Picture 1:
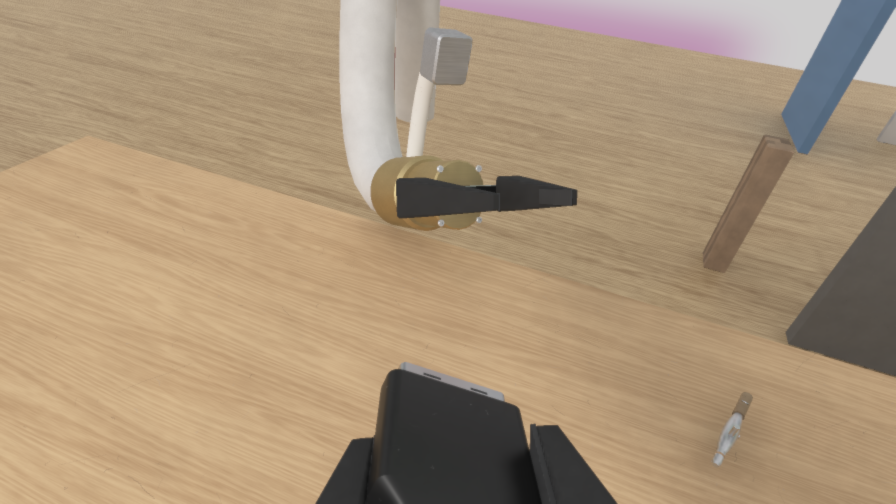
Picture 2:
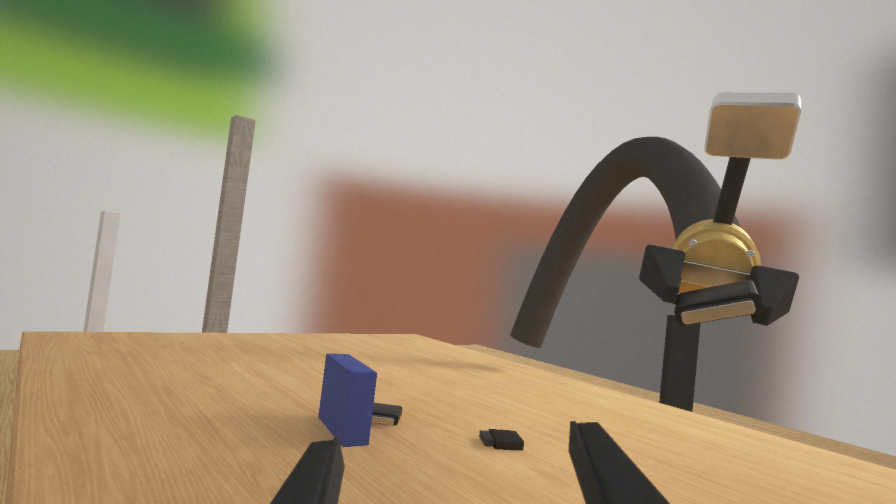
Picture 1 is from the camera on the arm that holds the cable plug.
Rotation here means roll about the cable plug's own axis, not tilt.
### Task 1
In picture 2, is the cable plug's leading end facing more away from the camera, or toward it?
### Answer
Toward

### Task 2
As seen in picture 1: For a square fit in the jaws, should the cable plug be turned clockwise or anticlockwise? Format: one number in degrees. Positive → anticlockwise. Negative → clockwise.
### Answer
27
